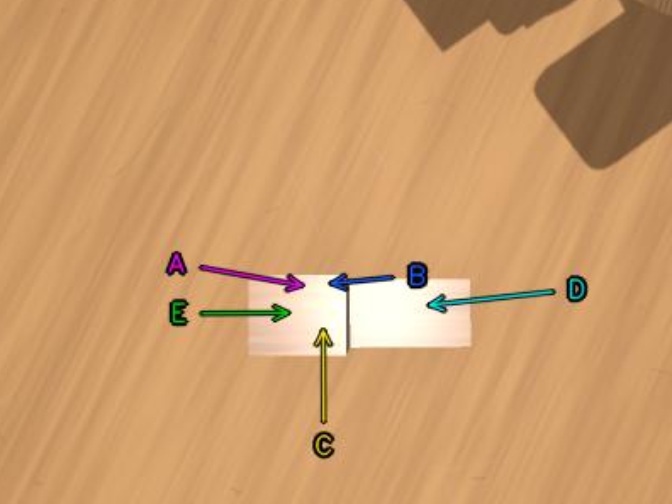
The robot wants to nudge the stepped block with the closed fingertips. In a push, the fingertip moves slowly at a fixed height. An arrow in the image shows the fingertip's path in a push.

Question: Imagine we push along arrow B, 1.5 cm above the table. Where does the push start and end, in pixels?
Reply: From [392, 277] to [331, 283]

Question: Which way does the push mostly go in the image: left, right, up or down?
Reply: left

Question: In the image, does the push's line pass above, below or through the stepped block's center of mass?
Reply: Above it

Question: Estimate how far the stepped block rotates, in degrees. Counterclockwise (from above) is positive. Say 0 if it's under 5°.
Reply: 25
